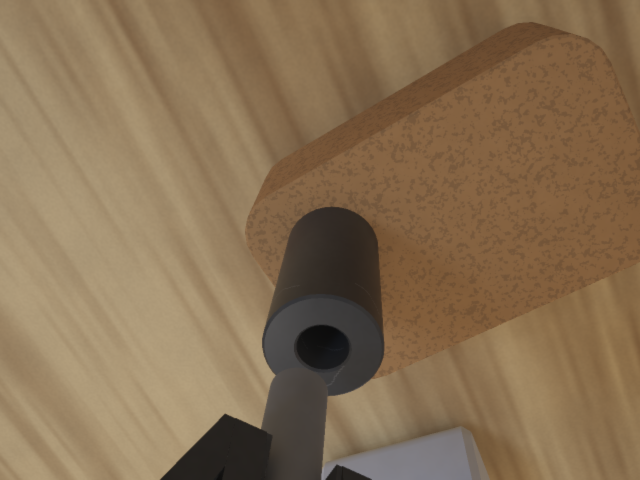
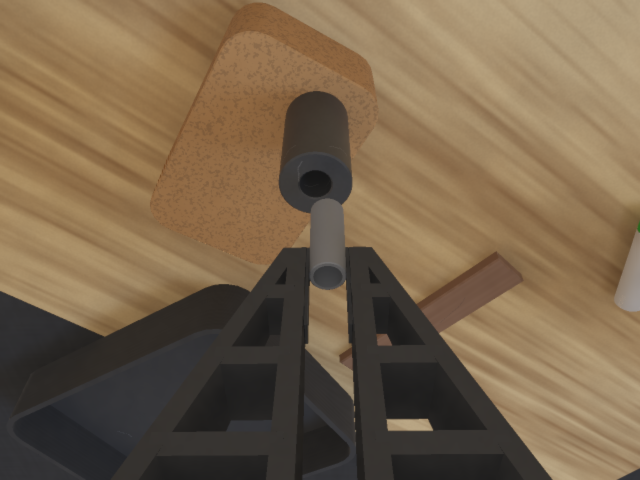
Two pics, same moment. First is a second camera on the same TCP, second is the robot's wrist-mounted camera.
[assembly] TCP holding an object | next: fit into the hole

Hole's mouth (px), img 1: (322, 349)
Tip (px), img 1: (298, 391)
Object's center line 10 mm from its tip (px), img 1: (289, 453)
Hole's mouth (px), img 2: (315, 184)
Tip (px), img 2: (327, 212)
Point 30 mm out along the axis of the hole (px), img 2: (314, 272)
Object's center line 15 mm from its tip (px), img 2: (327, 257)
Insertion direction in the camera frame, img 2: [0.00, -0.62, 0.79]
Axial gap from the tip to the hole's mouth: 11 mm
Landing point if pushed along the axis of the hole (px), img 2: (326, 184)
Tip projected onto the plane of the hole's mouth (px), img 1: (306, 340)
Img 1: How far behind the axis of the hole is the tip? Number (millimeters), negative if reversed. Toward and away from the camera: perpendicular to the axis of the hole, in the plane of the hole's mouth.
-1
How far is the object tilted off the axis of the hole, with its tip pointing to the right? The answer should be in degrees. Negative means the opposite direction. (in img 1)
0
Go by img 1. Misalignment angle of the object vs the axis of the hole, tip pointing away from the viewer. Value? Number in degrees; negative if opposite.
0
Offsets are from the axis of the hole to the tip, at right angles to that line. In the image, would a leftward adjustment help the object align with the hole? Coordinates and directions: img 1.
No
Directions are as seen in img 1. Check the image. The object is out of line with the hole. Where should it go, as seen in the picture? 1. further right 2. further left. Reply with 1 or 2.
1
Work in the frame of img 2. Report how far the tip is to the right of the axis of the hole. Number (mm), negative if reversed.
3
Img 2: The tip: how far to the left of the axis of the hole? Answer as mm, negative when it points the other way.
-3
